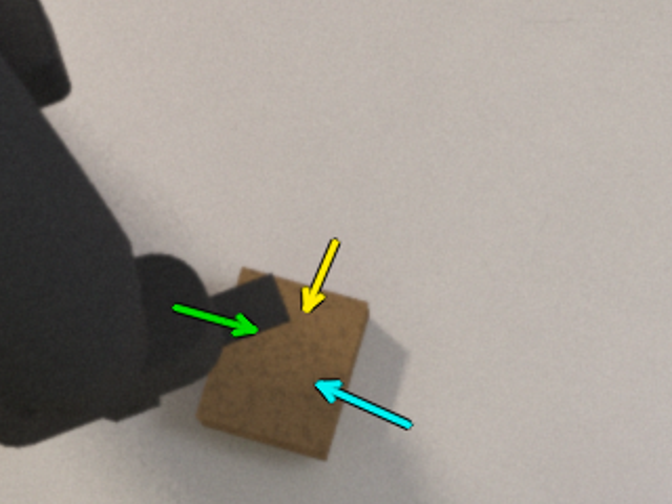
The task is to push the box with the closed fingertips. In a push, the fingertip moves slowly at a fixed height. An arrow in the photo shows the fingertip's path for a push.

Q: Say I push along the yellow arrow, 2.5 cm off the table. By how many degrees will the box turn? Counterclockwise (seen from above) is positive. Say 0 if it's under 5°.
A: 0
